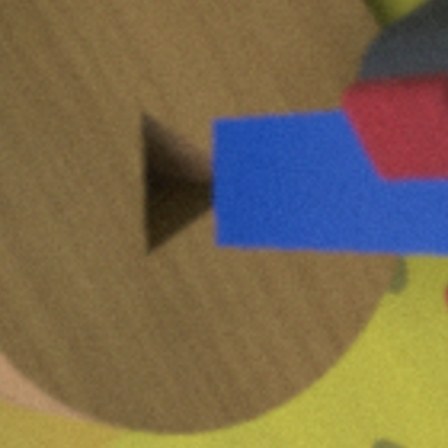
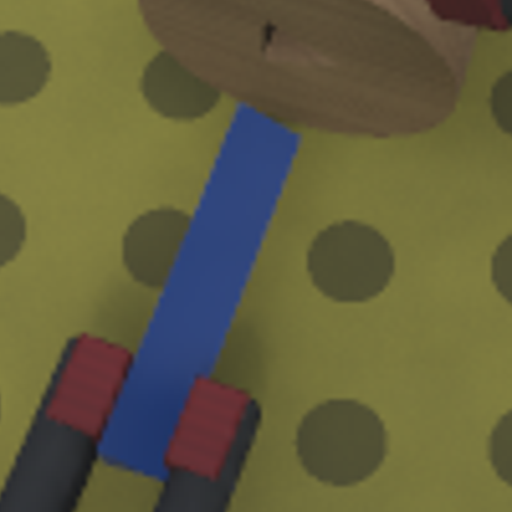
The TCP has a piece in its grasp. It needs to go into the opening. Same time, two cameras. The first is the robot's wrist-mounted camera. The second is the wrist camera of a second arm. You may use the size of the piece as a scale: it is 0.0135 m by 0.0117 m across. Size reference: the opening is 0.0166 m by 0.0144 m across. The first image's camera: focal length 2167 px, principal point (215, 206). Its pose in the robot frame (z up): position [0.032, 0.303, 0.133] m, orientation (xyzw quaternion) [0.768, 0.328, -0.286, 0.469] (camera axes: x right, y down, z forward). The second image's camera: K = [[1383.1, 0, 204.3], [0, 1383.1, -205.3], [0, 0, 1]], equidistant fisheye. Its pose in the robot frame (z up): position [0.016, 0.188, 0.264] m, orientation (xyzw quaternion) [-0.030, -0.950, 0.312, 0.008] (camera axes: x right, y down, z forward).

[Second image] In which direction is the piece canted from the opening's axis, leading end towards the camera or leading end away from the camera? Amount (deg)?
0 degrees
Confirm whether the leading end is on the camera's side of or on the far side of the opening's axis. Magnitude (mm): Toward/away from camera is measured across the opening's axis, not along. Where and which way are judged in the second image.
0.2 mm to the camera's side
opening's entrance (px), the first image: (181, 182)
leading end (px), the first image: (246, 181)
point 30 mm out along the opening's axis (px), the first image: (315, 179)
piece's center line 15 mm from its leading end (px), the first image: (317, 180)
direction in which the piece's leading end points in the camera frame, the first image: [-0.47, 0.00, 0.88]
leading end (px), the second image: (259, 123)
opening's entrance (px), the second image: (288, 49)
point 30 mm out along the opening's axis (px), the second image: (232, 194)
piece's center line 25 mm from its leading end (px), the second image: (210, 248)
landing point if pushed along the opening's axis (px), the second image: (288, 48)
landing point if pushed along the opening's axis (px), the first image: (179, 183)
